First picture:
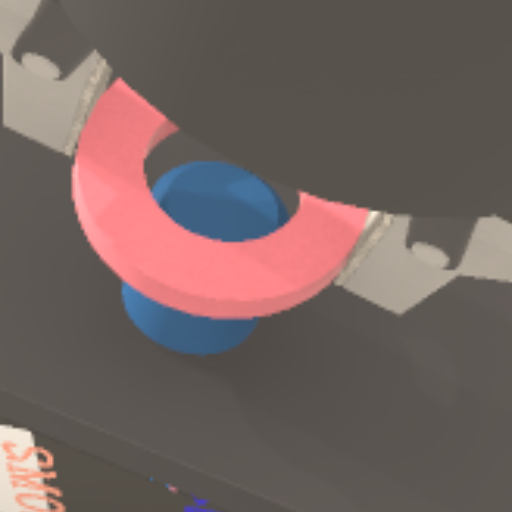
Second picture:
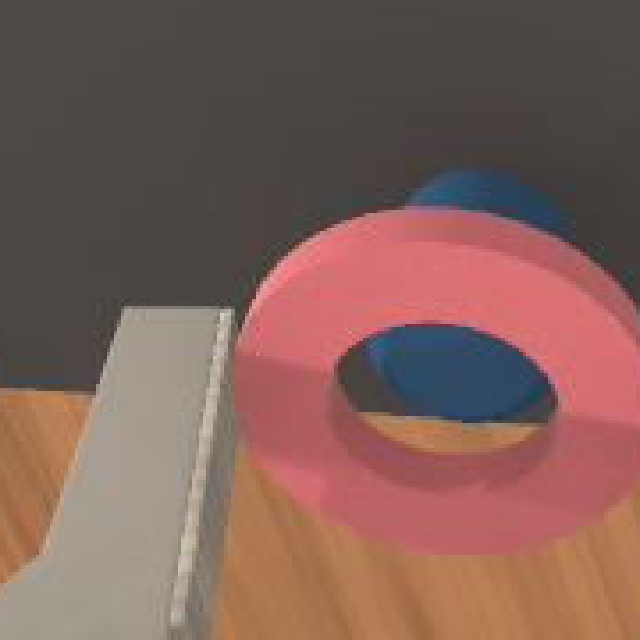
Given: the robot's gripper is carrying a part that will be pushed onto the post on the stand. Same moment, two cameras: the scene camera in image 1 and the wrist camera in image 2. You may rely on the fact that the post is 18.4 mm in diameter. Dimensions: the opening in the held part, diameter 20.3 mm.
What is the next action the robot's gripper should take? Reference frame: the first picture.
Swing the part's tail end 8.4° away from the camera, pivoting on its leading end. Shift the part 1 mm right. Then push it straight on.

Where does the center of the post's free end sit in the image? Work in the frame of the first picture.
[222, 207]

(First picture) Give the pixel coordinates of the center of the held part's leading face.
[219, 192]

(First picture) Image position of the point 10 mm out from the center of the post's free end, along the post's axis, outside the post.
[240, 156]

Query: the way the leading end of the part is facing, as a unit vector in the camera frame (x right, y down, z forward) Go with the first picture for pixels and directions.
[-0.24, 0.51, 0.82]

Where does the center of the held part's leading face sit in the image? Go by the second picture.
[448, 373]

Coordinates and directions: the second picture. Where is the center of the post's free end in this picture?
[462, 353]

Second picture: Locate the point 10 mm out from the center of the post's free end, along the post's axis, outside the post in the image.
[449, 420]

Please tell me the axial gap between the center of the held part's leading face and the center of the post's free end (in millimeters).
3 mm

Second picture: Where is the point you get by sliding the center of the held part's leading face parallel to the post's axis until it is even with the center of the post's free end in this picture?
[452, 355]

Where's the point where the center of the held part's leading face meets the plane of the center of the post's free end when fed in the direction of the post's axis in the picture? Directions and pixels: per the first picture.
[214, 205]

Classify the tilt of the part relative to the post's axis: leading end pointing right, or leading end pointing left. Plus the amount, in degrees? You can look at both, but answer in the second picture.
left, 1.5°
